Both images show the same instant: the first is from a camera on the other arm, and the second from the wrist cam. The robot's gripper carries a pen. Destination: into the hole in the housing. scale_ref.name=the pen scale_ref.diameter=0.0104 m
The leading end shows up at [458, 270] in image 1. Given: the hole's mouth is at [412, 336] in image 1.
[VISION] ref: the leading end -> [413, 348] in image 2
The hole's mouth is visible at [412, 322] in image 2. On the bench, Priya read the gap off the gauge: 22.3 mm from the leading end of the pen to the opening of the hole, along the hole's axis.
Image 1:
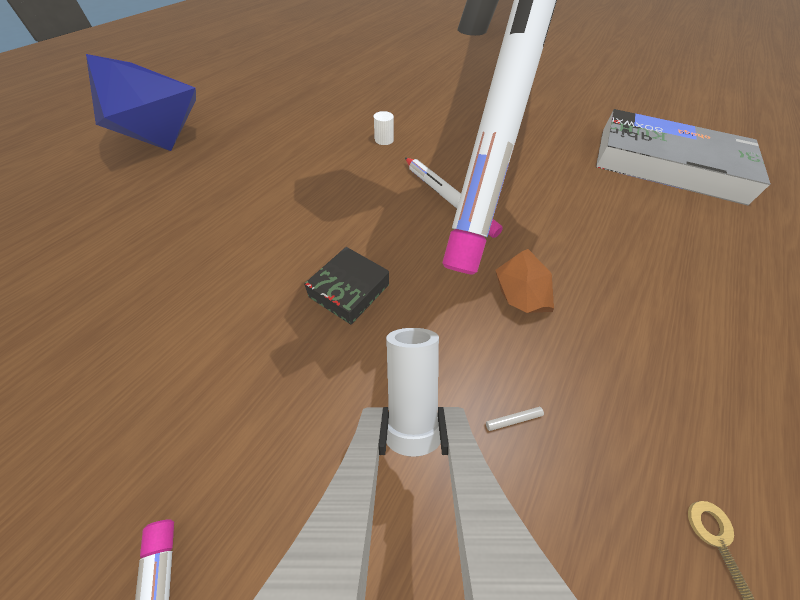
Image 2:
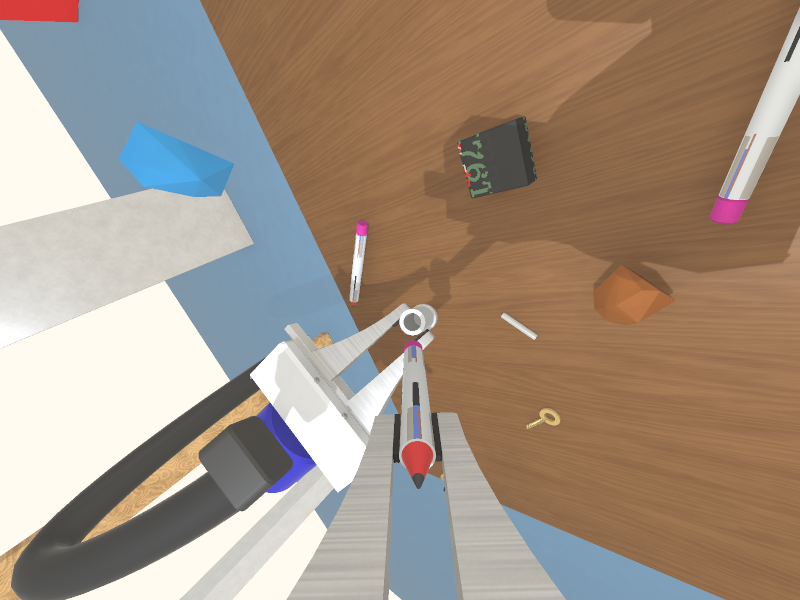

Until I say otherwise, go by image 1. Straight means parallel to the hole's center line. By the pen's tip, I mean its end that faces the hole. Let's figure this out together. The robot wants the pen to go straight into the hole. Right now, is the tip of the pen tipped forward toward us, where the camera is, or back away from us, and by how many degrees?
Forward toward us, 6 degrees.
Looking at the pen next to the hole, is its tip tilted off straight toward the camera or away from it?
Its tip is tilted off toward the camera.
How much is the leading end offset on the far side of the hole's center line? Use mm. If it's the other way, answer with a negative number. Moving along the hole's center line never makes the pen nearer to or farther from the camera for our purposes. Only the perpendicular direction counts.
-3.2
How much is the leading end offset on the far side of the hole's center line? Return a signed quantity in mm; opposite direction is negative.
-3.2
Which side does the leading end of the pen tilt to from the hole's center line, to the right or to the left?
left
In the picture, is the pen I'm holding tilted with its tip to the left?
Yes
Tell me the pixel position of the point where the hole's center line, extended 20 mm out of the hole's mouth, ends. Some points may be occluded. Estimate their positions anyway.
[412, 276]
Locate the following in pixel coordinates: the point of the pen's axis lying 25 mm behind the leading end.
[483, 183]
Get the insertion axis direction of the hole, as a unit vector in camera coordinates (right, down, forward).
[0.01, 0.96, 0.28]
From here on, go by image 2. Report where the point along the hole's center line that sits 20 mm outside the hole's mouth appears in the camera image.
[404, 325]
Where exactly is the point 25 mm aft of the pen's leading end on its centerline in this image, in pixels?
[413, 363]
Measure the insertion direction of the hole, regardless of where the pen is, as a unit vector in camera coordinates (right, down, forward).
[0.25, -0.04, 0.97]
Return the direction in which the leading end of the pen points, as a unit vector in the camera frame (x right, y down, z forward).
[0.01, -0.17, 0.98]
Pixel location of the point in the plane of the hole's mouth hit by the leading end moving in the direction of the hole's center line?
[421, 342]
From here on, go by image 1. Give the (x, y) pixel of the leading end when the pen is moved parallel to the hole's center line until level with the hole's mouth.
[456, 341]
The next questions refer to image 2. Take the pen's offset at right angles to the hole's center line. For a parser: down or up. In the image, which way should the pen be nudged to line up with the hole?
up
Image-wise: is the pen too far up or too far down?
Too far down
